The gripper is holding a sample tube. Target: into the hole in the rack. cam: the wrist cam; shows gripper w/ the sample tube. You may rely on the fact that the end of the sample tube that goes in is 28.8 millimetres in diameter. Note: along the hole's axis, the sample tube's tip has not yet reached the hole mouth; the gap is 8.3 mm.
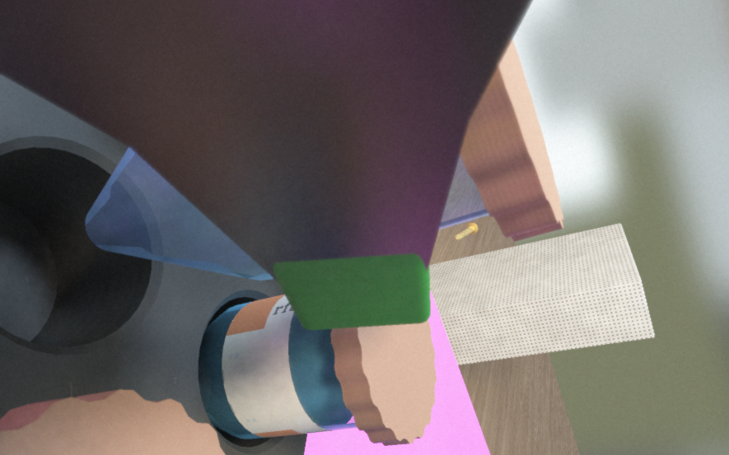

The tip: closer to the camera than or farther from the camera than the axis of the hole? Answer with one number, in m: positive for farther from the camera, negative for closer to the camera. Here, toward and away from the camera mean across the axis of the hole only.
0.000
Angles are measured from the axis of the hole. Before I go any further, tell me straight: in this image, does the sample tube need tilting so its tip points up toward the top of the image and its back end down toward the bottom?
Yes
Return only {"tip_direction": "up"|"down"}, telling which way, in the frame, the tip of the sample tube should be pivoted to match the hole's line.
{"tip_direction": "up"}
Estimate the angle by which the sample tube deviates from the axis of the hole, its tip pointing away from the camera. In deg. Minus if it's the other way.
-1
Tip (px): (107, 228)
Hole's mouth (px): (74, 242)
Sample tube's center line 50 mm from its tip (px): (405, 111)
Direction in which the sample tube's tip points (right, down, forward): [-0.89, 0.28, 0.35]
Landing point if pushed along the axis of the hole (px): (70, 240)
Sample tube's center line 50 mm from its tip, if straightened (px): (409, 129)
